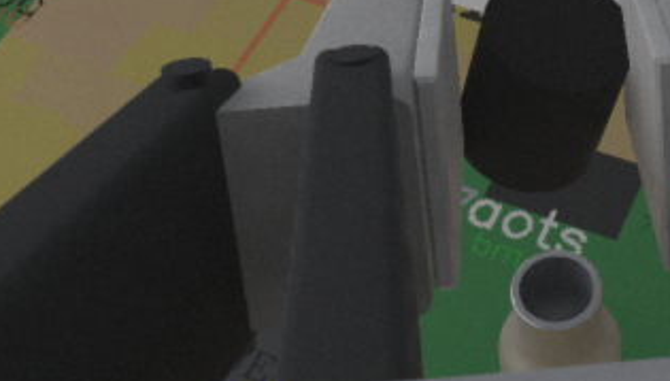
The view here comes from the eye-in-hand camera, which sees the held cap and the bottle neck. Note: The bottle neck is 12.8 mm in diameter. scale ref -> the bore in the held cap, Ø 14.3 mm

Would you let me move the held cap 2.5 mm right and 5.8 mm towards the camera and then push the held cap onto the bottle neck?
Not yet. Tilt the held cap's top 14.4° left, pivoting on its bottom. Then make that move, and slide it straight on.
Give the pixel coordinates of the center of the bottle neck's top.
(556,288)
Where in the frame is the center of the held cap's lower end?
(525,134)
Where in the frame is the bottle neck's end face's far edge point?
(553,249)
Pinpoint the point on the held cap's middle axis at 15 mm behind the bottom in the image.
(550,58)
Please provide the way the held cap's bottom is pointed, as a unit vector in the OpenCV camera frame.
[-0.23, 0.65, 0.72]
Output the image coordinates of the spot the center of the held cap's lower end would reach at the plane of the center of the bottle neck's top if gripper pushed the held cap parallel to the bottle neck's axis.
(535,254)
